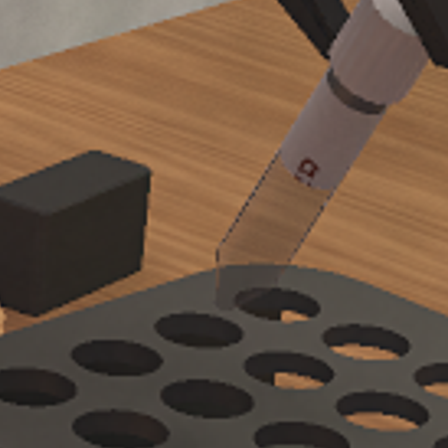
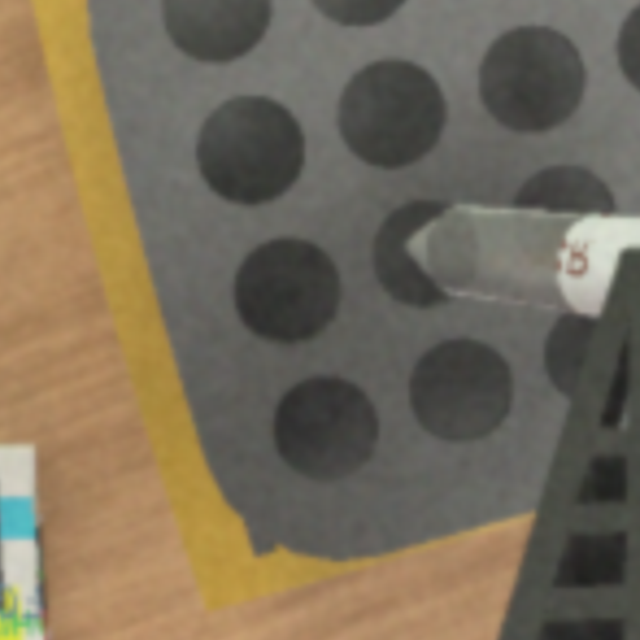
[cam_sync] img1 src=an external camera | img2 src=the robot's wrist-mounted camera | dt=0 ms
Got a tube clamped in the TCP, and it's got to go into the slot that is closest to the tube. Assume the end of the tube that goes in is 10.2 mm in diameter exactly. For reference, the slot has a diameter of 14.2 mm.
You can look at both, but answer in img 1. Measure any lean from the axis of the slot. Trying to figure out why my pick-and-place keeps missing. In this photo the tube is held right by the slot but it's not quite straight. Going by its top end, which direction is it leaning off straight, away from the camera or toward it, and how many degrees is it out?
Toward the camera, 25°
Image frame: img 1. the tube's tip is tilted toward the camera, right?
no
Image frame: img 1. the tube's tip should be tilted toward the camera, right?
yes
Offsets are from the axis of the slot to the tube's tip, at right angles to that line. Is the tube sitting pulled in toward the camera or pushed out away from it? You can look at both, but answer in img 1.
Pushed out away from the camera, 3 mm.
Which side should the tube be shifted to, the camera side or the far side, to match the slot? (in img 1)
The camera side, 3 mm.
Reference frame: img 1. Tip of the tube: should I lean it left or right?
Right.
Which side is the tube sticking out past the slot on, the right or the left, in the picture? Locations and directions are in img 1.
right
